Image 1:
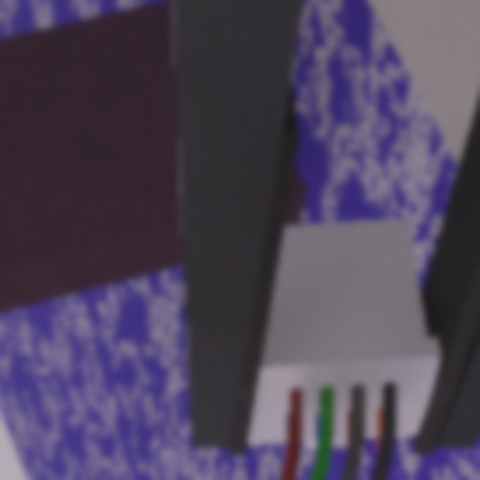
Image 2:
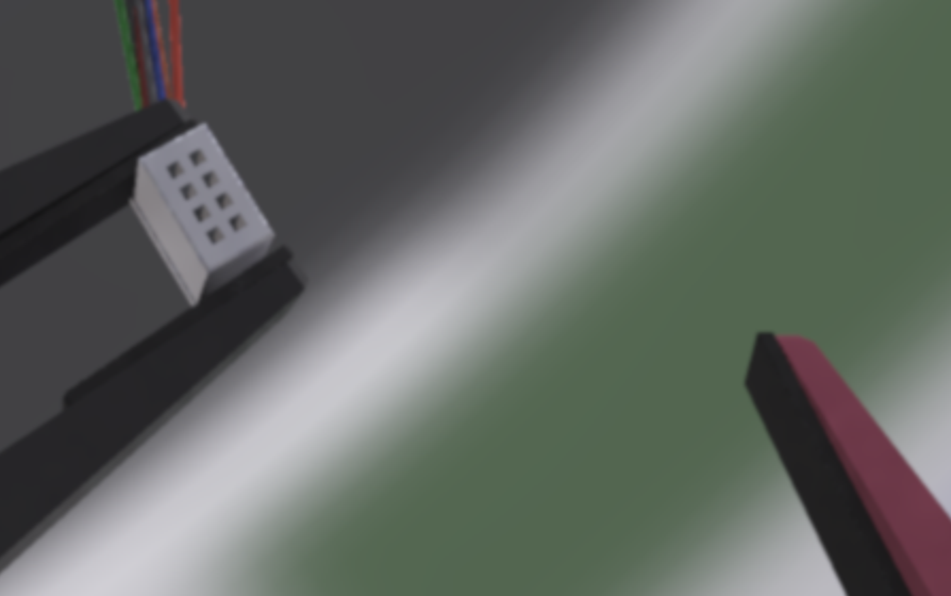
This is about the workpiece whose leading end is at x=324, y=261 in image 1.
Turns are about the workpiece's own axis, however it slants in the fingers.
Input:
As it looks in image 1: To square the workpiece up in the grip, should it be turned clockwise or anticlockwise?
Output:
Clockwise
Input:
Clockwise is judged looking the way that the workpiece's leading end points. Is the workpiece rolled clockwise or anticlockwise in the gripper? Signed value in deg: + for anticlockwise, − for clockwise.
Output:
4
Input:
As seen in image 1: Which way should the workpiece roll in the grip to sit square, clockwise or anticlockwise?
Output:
Clockwise
